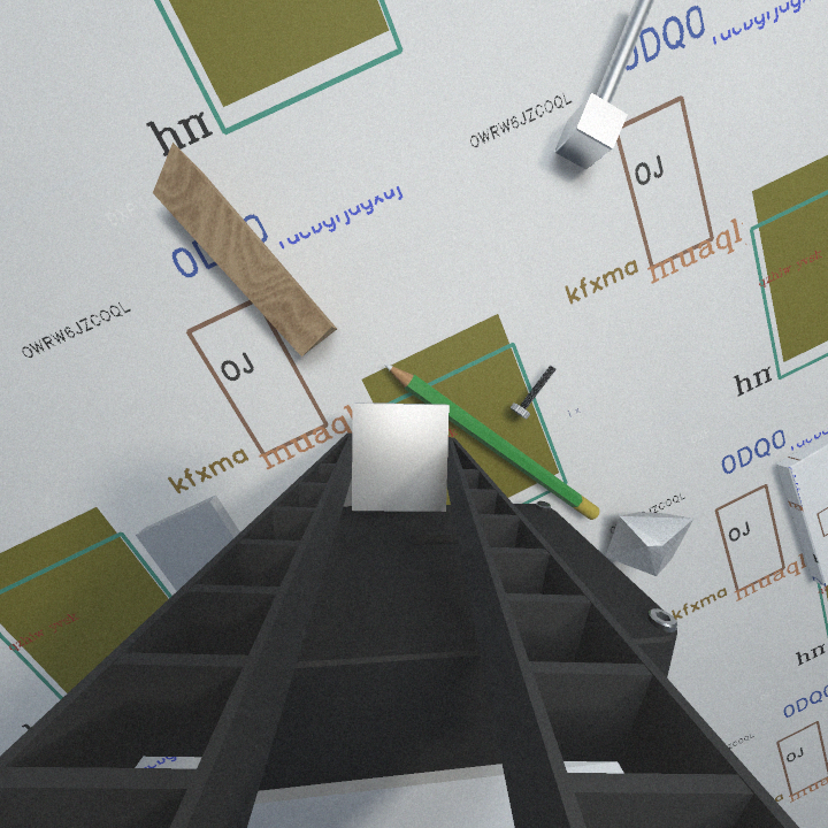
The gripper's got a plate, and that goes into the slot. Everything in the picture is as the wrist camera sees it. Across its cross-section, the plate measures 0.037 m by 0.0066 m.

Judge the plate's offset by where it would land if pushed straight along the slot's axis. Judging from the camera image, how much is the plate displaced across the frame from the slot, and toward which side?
24.1 mm toward the left

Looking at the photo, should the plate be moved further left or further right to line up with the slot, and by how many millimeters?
Further right, 24.1 mm

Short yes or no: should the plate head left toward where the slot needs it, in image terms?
No

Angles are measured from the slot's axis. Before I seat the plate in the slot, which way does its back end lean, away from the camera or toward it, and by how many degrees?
Away from the camera, by 8 degrees.

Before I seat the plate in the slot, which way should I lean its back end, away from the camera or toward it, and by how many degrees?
Toward the camera, by 8 degrees.

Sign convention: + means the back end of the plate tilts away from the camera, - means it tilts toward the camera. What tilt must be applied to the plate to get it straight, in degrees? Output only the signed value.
-8

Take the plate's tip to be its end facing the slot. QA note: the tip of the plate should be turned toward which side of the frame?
Left

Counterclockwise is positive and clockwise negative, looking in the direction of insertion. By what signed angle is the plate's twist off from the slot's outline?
-5°

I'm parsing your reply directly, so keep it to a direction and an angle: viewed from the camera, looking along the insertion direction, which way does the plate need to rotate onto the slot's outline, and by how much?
counterclockwise 5°
